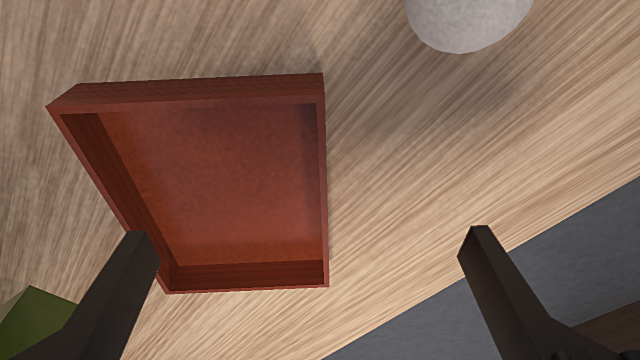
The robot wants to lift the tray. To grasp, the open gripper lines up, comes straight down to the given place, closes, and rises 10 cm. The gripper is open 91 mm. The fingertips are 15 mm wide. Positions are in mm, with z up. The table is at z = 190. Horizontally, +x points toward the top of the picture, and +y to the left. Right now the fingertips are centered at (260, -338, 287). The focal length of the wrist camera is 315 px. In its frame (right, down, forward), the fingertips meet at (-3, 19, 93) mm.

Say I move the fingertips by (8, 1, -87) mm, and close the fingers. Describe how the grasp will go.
A finger hits the tray on the way in.
